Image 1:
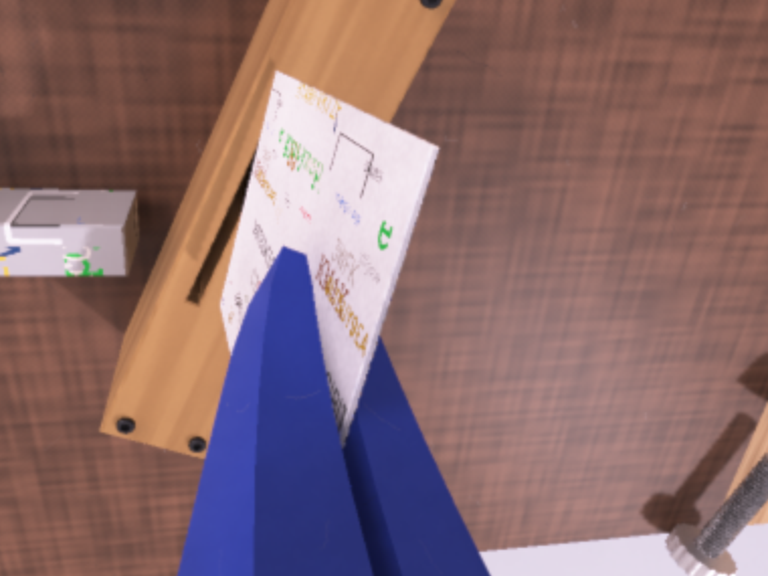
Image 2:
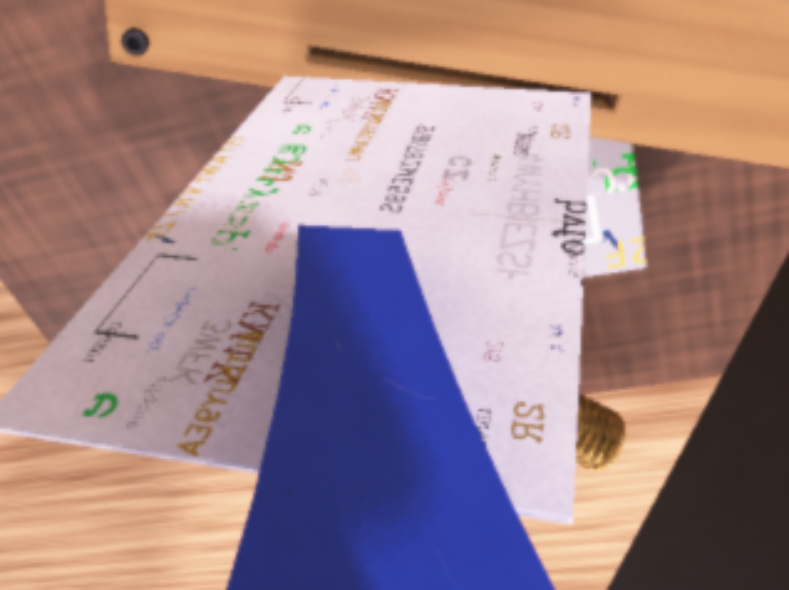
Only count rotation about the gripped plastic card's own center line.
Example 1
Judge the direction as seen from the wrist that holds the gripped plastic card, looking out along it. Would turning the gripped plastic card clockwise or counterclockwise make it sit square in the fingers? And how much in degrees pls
clockwise, 10°
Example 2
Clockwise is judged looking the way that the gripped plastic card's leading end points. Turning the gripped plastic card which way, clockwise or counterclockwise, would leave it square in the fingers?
clockwise
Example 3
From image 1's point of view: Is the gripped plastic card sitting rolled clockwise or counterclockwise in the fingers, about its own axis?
counterclockwise
